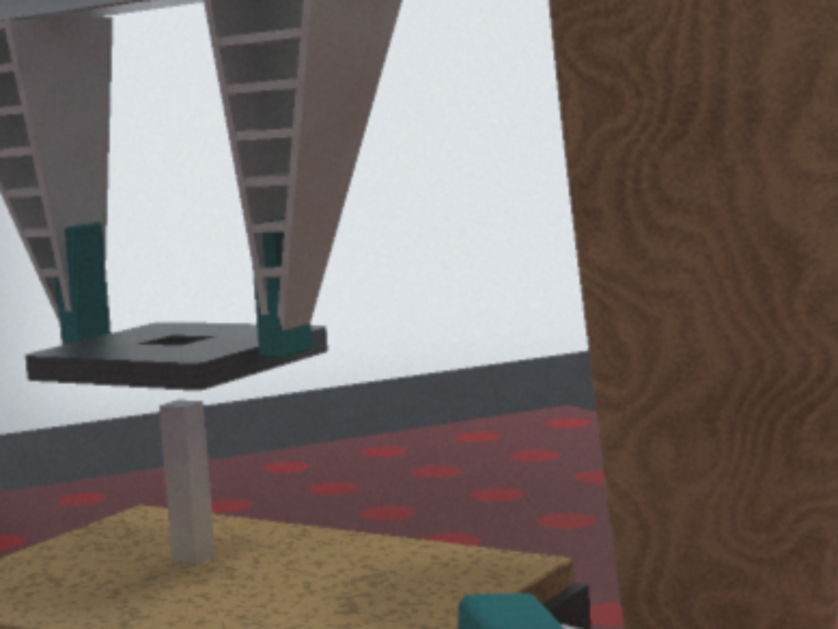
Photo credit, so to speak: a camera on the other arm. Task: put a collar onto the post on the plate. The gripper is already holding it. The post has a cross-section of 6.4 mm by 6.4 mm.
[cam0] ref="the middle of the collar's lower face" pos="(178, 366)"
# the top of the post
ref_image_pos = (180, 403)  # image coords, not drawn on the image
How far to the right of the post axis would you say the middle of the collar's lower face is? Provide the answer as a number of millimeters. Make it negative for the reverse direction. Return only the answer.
0

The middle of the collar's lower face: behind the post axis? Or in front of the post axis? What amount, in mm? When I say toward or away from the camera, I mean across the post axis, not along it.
Hard to tell from this view: probably between 9 mm in front and 2 mm behind. A closer look or another angle would help.
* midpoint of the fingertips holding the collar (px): (181, 349)
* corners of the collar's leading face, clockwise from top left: (22, 381), (160, 344), (332, 351), (200, 391)
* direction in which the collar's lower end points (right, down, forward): [0.09, 0.99, 0.11]
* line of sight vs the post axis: 79.5°
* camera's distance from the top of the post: 32.3 cm

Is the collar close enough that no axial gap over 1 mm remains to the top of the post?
no
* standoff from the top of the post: 8 mm
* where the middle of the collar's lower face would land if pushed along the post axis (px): (181, 404)
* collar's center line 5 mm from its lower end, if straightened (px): (176, 341)
